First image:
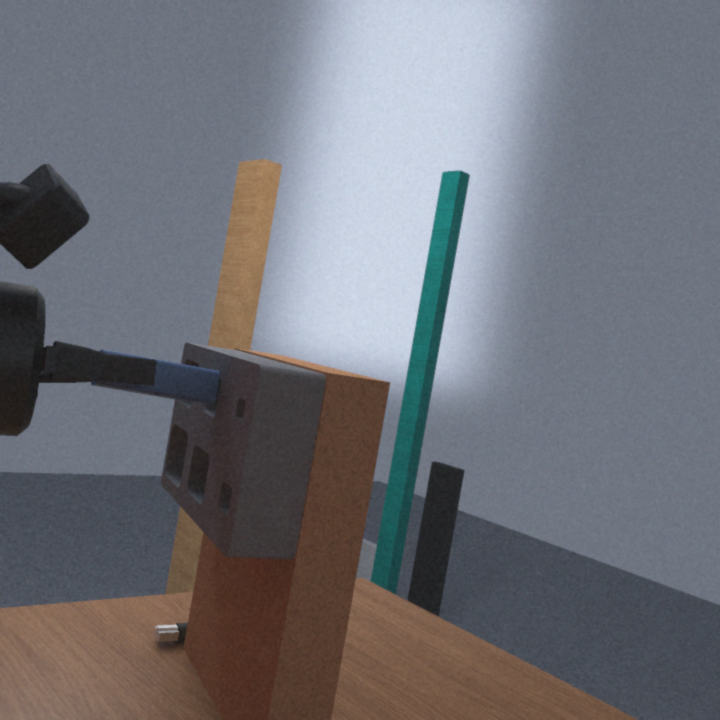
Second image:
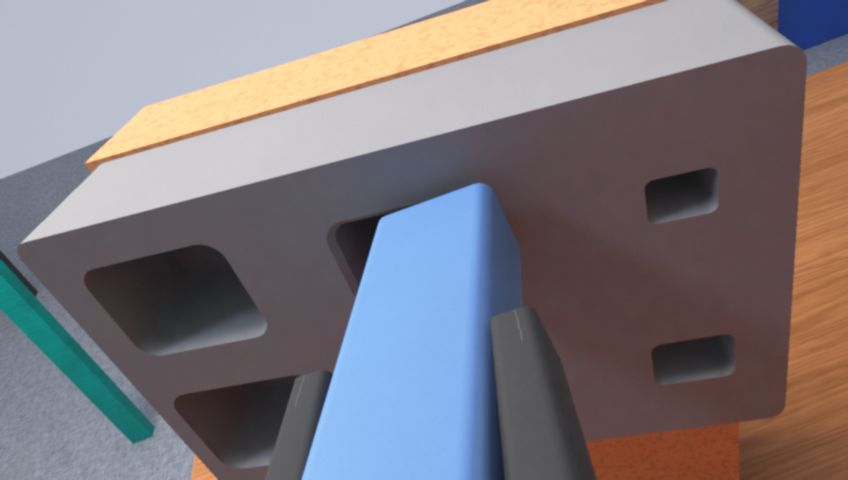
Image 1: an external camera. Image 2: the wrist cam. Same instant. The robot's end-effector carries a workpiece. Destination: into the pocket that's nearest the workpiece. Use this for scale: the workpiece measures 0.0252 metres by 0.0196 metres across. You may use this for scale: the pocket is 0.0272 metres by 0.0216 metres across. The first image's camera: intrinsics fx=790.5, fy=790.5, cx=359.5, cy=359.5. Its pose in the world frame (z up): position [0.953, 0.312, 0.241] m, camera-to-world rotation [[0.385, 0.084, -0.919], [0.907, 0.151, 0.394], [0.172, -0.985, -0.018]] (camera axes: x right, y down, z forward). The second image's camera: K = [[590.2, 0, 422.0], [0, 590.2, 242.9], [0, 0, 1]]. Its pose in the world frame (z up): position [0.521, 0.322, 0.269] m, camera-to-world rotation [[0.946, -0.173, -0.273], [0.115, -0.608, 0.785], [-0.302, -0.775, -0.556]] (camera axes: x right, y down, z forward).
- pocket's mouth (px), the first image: [211, 394]
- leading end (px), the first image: [211, 388]
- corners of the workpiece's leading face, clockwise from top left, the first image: [209, 372], [220, 370], [214, 404], [203, 404]
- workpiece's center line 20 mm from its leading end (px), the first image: [178, 382]
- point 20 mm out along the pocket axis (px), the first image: [179, 390]
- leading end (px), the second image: [448, 237]
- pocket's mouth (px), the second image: [403, 256]
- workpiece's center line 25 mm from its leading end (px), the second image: [439, 320]
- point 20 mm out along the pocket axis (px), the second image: [394, 319]
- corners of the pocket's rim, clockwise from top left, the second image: [328, 230], [449, 202], [475, 280], [363, 302]
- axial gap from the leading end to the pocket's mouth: 4 mm
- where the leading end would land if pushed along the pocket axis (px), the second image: [449, 226]
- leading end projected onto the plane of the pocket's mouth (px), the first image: [218, 388]
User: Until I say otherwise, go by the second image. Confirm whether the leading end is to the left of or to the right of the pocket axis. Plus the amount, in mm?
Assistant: right, 9 mm
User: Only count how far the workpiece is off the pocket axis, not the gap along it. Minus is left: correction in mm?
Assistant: -9 mm
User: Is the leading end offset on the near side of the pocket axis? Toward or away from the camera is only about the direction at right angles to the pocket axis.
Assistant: yes
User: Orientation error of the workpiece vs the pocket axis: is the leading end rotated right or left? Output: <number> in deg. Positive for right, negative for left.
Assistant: 2
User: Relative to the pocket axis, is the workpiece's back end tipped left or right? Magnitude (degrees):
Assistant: left, 2°
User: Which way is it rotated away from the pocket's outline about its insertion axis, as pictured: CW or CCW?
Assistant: CCW
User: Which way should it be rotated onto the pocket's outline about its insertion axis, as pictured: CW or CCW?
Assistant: CW
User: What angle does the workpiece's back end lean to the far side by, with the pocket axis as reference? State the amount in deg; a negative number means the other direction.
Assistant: -1
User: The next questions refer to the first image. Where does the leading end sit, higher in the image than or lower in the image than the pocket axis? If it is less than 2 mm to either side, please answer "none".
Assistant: higher
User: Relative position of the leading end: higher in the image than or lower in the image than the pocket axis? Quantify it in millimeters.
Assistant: higher, 4 mm
